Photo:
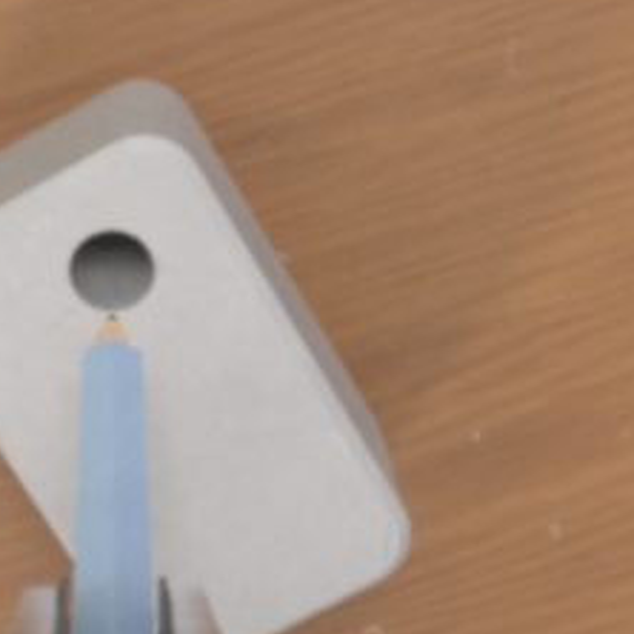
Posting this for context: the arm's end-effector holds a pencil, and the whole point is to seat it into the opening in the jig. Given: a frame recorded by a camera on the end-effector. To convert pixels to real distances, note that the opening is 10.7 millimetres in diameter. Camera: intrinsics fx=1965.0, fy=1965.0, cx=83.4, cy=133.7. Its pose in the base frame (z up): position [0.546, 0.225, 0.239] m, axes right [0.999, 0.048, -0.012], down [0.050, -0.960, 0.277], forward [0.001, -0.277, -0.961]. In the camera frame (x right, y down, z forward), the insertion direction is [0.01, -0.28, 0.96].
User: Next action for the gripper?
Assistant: It's lined up and straight, so push it straight in.

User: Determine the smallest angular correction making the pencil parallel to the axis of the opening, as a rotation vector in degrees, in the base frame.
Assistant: [0, 0, 0]

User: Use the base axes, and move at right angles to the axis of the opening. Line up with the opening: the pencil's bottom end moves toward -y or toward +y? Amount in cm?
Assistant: 0.0 cm

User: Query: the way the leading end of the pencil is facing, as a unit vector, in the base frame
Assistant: [0.00, 0.00, -1.00]
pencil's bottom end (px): (112, 316)
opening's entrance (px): (112, 271)
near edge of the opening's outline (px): (112, 230)
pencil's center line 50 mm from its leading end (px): (113, 515)
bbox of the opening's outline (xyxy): [69, 231, 155, 311]
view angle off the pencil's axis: 21°
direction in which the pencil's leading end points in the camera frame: [0.01, -0.28, 0.96]
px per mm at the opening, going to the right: 8.1
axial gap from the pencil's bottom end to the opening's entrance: 1.5 cm
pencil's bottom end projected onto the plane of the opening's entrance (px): (112, 273)
